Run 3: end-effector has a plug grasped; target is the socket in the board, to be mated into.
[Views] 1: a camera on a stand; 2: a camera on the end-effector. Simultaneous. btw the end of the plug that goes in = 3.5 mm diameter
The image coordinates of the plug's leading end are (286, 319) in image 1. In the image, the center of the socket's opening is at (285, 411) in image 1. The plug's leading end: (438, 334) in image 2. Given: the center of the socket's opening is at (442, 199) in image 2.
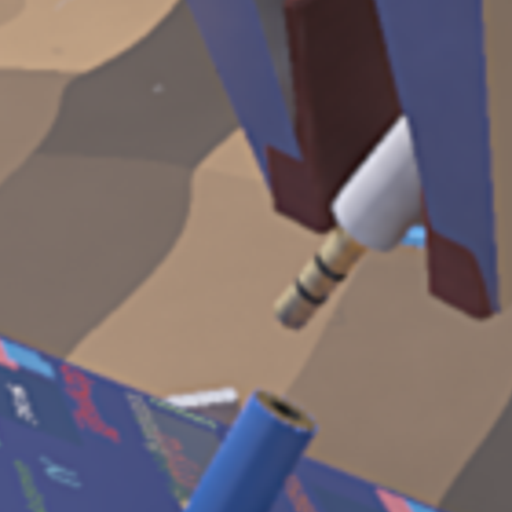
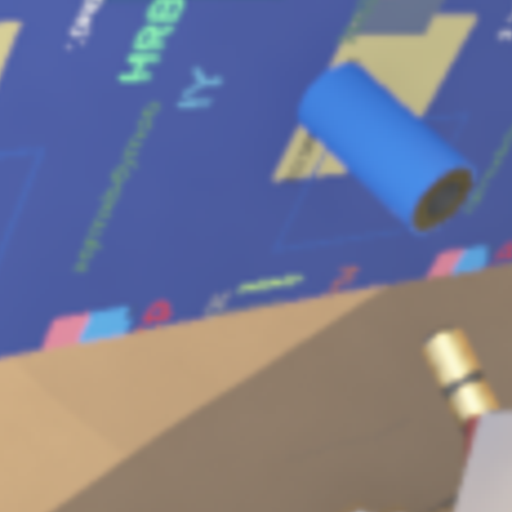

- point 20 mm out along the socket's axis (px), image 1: (385, 240)
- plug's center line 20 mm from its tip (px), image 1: (402, 179)
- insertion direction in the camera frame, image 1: [-0.50, 0.84, 0.20]
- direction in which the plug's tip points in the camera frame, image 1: [-0.56, 0.65, 0.51]
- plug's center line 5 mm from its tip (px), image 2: (465, 389)
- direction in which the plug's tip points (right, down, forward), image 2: [-0.44, -0.90, 0.09]
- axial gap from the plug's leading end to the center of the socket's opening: 10 mm
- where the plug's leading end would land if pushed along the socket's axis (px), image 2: (358, 255)
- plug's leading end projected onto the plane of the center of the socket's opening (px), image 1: (234, 408)
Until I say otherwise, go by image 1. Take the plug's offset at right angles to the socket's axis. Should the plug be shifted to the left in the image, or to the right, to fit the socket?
It should be shifted to the right.
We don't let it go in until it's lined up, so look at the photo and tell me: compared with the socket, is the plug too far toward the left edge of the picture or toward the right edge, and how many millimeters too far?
Toward the left edge, 4 mm
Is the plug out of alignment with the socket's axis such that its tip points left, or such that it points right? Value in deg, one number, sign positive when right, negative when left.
-8
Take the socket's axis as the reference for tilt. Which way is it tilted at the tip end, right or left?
left
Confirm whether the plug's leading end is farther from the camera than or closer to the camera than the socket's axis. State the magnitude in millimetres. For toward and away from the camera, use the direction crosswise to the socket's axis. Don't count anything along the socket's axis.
closer, 8 mm
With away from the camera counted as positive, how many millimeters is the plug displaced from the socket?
-8 mm
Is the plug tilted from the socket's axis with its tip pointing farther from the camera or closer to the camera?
farther
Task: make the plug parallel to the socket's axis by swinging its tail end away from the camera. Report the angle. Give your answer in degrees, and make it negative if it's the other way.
20
